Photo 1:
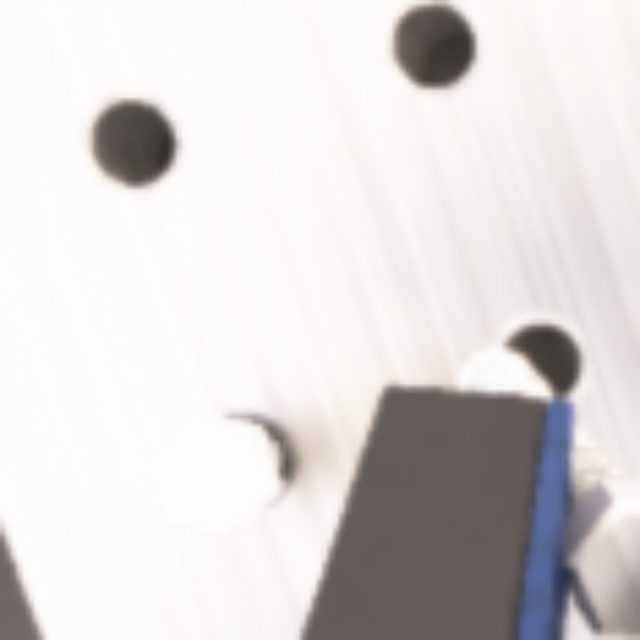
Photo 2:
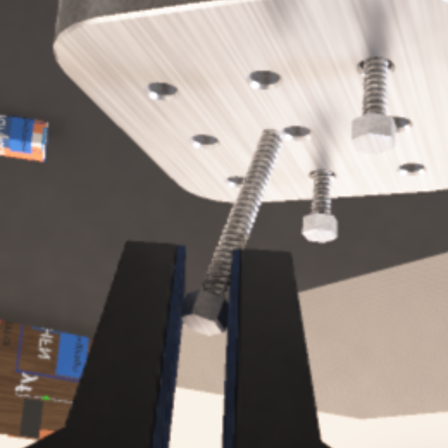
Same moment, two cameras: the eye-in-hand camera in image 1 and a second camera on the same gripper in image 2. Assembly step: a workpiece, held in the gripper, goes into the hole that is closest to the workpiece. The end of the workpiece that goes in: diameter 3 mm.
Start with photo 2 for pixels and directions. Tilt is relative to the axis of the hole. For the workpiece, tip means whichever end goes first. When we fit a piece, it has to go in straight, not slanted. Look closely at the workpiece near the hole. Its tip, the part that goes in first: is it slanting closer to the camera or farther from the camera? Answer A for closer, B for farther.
B

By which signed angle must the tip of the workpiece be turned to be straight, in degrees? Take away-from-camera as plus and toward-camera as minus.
-12°

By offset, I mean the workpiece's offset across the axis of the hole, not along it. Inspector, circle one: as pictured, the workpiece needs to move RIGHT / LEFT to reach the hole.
Left

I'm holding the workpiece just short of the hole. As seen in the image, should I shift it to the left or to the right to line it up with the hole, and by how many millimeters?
To the left, 1.5 mm

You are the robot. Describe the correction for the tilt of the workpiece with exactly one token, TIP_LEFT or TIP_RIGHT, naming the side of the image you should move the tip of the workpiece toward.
TIP_LEFT

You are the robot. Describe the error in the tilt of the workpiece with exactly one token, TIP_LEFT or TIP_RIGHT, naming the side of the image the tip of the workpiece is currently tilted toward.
TIP_RIGHT
